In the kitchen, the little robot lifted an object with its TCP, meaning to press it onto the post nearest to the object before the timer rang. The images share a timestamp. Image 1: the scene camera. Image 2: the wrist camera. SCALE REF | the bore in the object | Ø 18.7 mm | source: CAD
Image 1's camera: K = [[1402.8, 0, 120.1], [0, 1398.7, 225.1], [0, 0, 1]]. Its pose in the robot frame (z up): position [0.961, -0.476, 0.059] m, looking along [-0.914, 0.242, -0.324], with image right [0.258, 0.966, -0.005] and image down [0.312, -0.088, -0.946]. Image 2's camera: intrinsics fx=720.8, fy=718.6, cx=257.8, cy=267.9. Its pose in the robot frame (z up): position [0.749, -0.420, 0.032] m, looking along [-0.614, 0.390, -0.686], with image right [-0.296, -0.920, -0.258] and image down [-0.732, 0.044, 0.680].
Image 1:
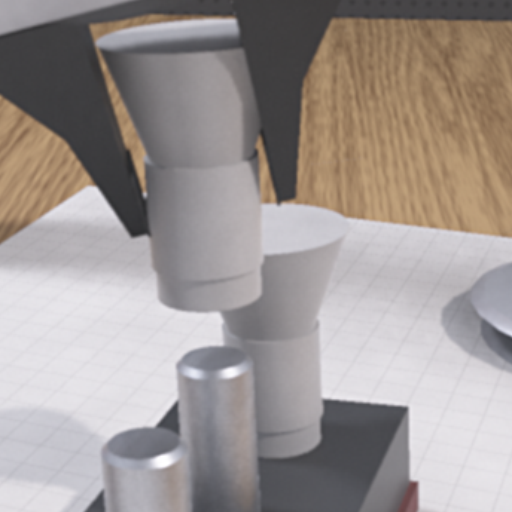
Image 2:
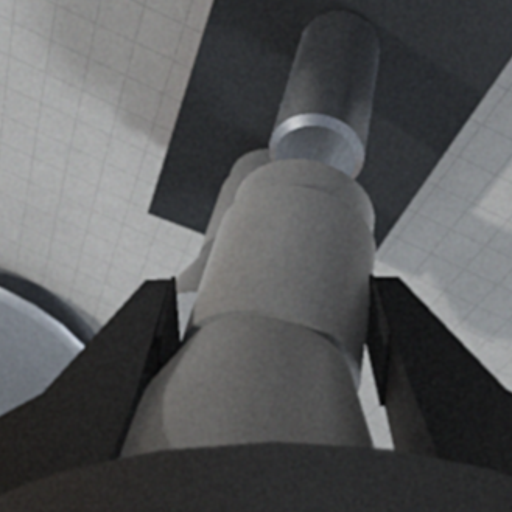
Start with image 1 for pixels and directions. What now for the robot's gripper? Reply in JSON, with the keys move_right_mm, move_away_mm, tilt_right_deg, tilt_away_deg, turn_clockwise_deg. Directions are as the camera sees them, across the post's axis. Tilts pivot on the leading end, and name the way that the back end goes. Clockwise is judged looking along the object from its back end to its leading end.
{"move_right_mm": 0.2, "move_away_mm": 0.3, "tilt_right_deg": 0, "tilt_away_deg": 0, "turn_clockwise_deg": 0}

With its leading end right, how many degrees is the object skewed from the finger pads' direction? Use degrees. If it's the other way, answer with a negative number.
-11
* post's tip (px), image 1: (213, 358)
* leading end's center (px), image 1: (209, 294)
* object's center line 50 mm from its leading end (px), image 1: (196, 80)
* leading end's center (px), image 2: (303, 214)
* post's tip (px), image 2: (314, 159)
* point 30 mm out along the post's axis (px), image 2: (289, 274)
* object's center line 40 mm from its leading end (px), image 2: (259, 412)
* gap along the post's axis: 15.9 mm
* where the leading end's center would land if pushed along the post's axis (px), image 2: (315, 158)
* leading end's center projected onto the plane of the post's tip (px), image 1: (213, 358)

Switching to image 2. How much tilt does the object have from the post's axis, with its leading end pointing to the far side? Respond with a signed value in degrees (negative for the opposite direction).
0
